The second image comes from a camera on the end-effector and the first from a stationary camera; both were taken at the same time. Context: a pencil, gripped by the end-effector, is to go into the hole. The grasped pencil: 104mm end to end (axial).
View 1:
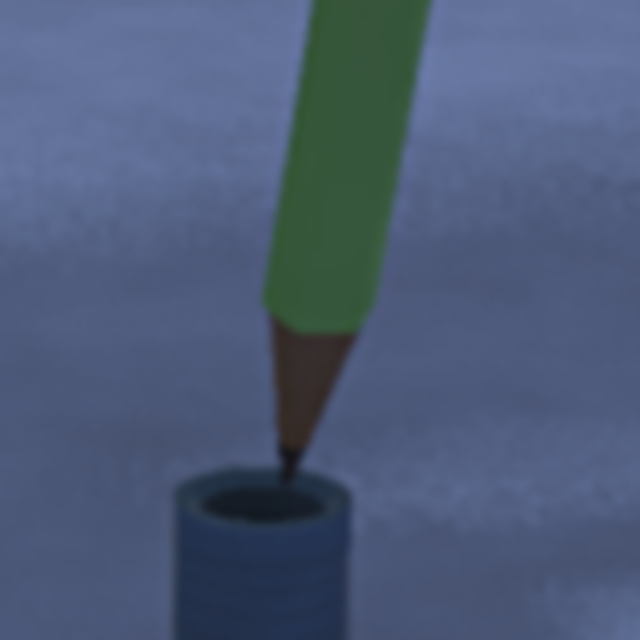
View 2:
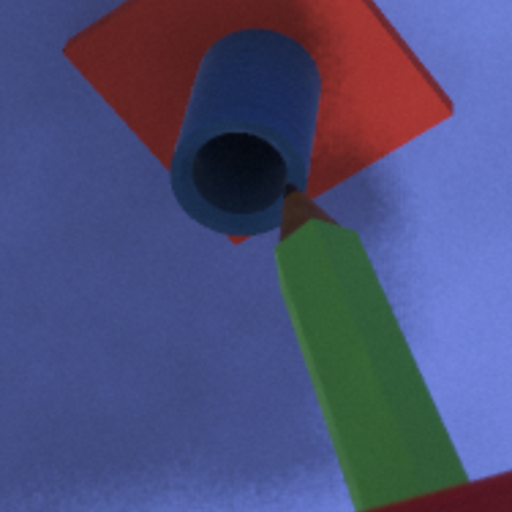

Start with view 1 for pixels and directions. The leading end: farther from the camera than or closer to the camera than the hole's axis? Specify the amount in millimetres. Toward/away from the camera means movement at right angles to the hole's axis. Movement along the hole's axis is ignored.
7 mm closer

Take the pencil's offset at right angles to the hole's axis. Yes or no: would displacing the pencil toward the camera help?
No

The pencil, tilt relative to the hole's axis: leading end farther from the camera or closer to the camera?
farther

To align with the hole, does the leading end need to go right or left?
left

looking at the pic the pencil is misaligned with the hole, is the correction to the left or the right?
to the left

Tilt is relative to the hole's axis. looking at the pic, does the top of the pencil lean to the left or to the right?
right

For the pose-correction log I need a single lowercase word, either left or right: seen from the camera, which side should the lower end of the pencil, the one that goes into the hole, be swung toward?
right
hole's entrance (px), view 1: [262, 496]
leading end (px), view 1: [286, 482]
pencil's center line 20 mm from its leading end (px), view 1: [317, 305]
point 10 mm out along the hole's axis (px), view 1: [264, 399]
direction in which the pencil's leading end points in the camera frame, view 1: [-0.07, 0.81, 0.58]
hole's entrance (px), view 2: [238, 178]
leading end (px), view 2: [289, 186]
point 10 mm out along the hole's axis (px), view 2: [229, 220]
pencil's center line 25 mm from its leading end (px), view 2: [326, 281]
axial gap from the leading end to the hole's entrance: 4 mm
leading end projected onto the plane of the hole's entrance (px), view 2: [292, 170]
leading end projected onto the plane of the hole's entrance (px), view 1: [285, 521]

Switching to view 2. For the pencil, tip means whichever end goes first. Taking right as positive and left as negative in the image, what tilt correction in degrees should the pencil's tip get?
13°
